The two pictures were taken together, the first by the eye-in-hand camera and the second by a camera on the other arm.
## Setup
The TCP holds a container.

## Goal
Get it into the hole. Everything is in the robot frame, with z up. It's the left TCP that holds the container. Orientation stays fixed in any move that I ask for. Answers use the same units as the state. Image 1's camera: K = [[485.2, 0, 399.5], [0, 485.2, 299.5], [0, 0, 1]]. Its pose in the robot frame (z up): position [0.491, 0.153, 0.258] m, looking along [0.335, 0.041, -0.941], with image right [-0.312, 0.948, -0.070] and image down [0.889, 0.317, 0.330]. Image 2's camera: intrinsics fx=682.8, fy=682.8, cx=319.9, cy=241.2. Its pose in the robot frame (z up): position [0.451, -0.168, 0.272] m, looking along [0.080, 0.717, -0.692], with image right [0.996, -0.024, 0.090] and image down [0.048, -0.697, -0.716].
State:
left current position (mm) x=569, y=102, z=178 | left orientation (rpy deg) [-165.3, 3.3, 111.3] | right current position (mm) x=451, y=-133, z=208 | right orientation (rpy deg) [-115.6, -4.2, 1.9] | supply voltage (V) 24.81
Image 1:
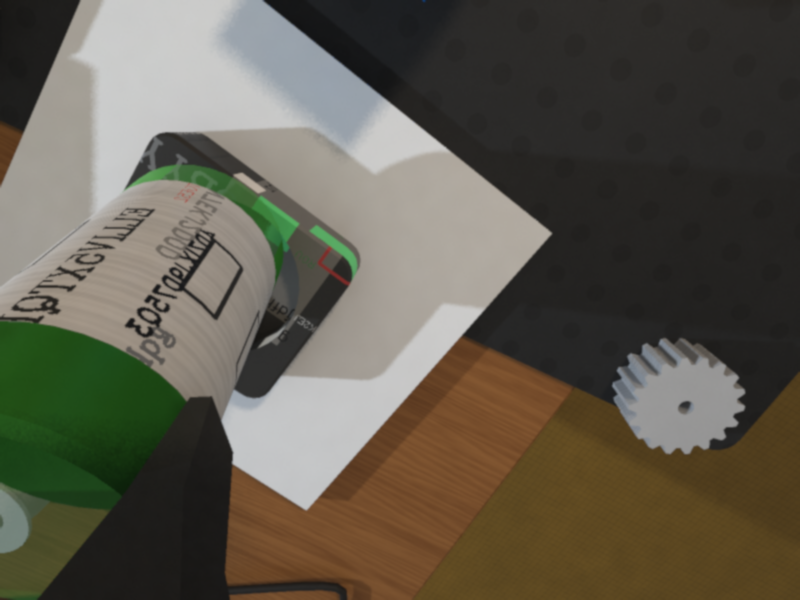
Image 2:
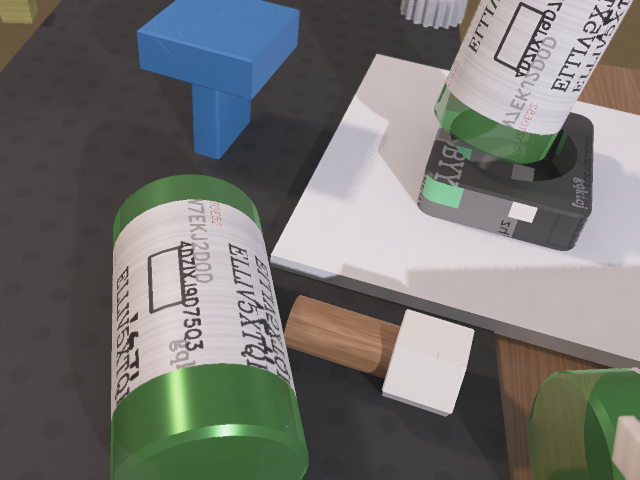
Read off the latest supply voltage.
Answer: 24.81 V
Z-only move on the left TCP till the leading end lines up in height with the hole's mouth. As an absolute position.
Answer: x=569, y=102, z=171
